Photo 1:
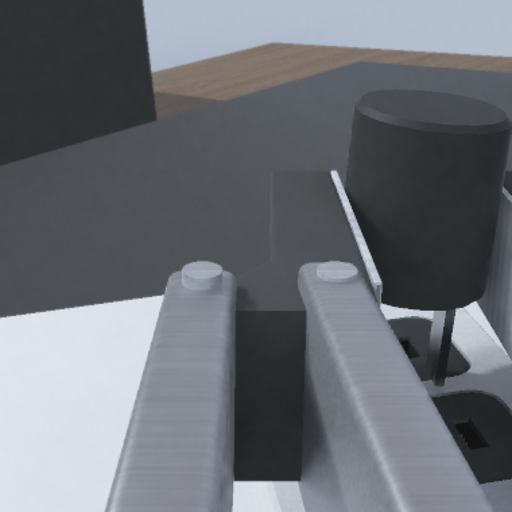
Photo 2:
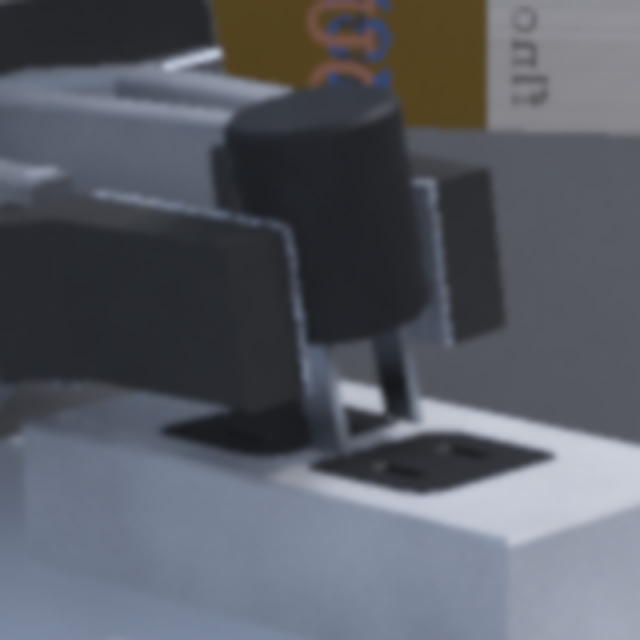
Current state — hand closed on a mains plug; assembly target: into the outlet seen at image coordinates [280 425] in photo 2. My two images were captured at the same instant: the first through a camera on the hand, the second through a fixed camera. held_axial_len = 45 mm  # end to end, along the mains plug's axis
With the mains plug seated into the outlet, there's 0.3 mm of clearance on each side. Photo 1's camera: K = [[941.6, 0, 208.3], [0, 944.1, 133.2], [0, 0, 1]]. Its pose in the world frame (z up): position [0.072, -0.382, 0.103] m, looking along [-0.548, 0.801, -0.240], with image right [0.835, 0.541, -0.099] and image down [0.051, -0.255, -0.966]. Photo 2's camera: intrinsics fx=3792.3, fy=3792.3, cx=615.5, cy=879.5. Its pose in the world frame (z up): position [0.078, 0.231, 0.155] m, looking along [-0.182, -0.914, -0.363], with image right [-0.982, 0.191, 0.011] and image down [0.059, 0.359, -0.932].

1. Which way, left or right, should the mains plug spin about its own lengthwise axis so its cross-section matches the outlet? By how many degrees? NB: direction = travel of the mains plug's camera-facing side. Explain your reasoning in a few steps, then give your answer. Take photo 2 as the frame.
Across its tip, its midline runs from (328, 455) to (408, 419)
Matched to the outlet, that would run from (332, 456) to (404, 419)
So it's rolled about 7° left
So: 7° right
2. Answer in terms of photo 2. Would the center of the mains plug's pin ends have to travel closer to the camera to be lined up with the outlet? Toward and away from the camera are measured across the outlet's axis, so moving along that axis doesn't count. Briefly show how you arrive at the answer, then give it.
Photo 2: tip at (368, 437), outlet at (280, 425)
Photo 1: tip at (395, 375), outlet at (427, 440)
Let g be the gap along the axis, d the offset away from photo 2's camera, and s the offset to the right in photo 2
s ≈ 11.7 mm
In photo 2 it looks -1.7 mm out along the axis: 0.97 g + 0.25 d = -1.7
In photo 1 it looks 9.8 mm out along the axis: 0.84 g - 0.47 d + 0.25 s = 9.8
Solving: g = 1.4 mm, d = -12.2 mm
So: No
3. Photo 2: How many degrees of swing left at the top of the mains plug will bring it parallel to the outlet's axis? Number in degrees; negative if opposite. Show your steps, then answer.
Tip at (368, 437)
30 mm back along its center line: (329, 218)
If it were straight, that would be at (365, 211)
The difference has a component of 36.2 px left
At about 7.77 px/mm, that's 36.2 / 7.77 = 4.7 mm
Its top leans asin(4.7 / 30) = 9° that way, so its tip points right
So: -9
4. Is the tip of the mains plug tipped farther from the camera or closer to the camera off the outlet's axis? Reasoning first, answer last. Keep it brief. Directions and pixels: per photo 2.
If it were straight, the mains plug would be seen about 75° from end-on
It's seen about 71° from end-on
Its top leans 75 - 71 = 4° closer to the camera, so its tip points farther from the camera
So: Farther
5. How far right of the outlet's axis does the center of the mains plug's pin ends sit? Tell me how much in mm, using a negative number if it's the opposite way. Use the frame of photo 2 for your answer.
11.7
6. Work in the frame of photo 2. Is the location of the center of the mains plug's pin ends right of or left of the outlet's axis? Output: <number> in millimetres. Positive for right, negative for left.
11.7
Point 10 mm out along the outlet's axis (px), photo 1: (424, 377)
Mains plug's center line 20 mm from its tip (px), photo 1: (411, 260)
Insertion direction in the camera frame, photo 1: [0.10, 0.97, 0.24]
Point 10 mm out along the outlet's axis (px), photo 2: (279, 352)
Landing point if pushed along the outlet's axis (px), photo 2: (369, 447)
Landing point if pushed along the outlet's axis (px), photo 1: (395, 382)
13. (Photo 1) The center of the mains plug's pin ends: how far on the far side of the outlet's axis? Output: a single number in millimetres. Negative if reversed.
16.3
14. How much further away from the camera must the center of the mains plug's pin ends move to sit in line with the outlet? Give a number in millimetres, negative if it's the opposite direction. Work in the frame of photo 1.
-16.3
